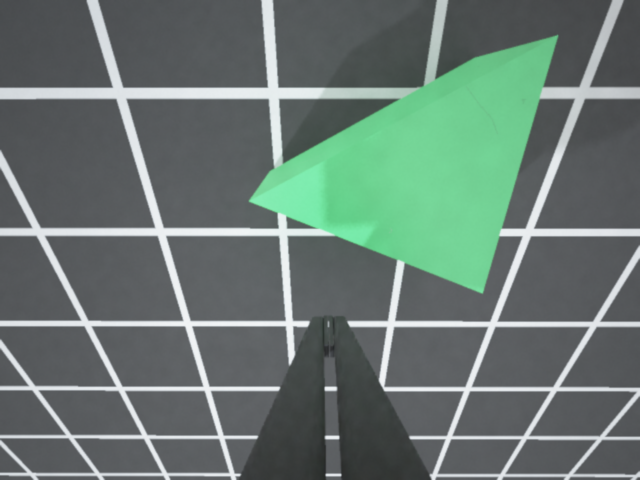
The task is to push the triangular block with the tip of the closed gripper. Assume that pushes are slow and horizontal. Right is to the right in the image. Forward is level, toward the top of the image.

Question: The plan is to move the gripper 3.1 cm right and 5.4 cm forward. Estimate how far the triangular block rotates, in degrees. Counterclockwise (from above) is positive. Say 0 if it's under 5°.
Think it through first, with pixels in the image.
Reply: The push goes from (328, 321) to (437, 180).
In the image, it goes mostly up.
The center of mass is at (405, 178). Projected to the push's height, it's at (411, 183).
The push's line passes right of the center of mass.
Pushing up, right of the center of mass, turns it counterclockwise.
Answer: 31
